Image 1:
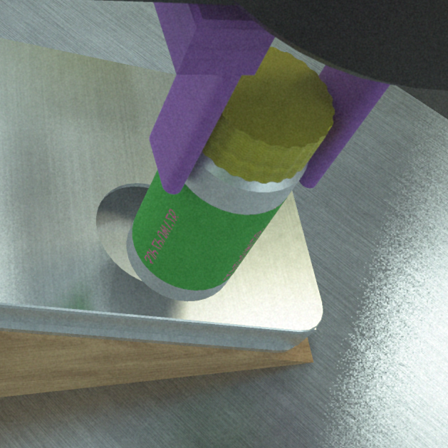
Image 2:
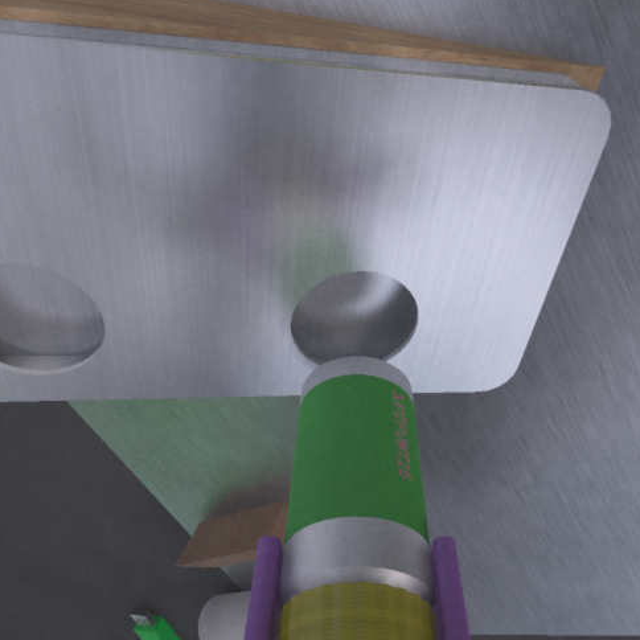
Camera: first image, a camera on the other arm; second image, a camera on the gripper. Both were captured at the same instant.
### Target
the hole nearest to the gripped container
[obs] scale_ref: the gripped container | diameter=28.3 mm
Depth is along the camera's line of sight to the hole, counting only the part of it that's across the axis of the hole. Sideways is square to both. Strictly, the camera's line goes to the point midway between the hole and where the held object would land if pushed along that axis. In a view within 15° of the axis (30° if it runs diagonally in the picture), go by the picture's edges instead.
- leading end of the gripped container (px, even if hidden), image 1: (177, 255)
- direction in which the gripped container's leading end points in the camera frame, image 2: [0.00, -0.57, 0.82]
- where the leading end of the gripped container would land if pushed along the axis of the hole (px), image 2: (351, 362)
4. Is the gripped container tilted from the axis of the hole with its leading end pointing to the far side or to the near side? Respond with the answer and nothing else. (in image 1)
far side
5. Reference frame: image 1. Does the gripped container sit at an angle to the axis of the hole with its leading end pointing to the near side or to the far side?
far side
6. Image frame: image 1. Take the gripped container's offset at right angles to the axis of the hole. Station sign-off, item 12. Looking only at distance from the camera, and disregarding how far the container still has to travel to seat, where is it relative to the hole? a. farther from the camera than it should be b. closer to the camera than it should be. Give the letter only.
b
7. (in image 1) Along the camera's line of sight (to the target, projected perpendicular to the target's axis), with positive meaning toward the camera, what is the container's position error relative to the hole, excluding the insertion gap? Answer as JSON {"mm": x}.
{"mm": 10.3}
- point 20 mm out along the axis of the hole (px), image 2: (367, 381)
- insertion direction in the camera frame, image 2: [-0.14, -0.55, 0.83]
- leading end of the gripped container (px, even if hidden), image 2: (357, 390)
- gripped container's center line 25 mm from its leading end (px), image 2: (356, 478)
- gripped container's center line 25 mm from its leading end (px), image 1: (209, 202)
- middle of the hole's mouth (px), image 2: (355, 324)
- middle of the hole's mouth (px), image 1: (153, 232)
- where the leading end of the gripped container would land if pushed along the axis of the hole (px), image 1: (162, 275)
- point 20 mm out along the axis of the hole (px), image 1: (184, 190)
